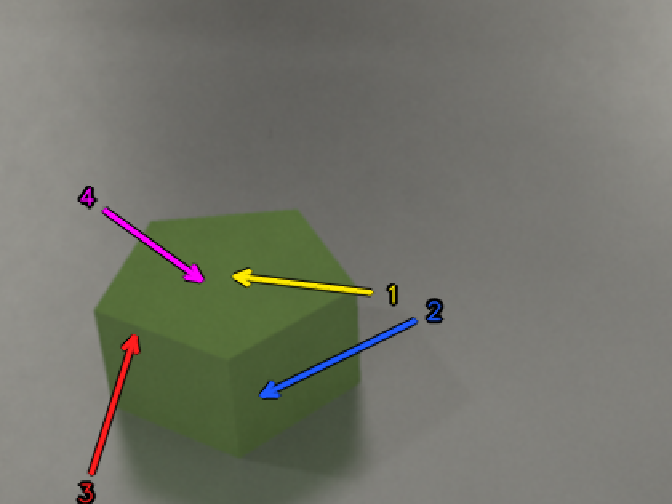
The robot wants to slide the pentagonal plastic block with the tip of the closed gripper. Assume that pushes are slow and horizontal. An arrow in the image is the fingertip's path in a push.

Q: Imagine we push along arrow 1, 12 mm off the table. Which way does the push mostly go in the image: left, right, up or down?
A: left

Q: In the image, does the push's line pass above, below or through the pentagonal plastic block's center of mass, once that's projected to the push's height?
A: Above it

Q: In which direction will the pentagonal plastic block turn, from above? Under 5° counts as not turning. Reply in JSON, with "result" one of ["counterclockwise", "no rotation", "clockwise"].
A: {"result": "counterclockwise"}
